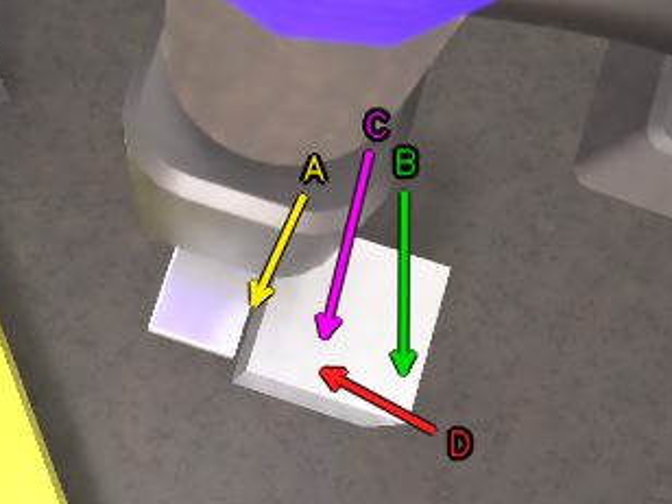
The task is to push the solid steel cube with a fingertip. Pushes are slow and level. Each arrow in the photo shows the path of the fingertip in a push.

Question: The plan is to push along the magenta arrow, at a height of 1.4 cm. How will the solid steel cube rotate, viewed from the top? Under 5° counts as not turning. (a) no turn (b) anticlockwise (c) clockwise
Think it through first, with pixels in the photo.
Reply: The push goes from (369, 154) to (324, 335).
In the photo, it goes mostly down.
The center of mass is at (331, 329). Projected to the push's height, it's at (325, 333).
The push's line passes through the center of mass.
Pushing down, through the center of mass, slides it with almost no turn.
Answer: a
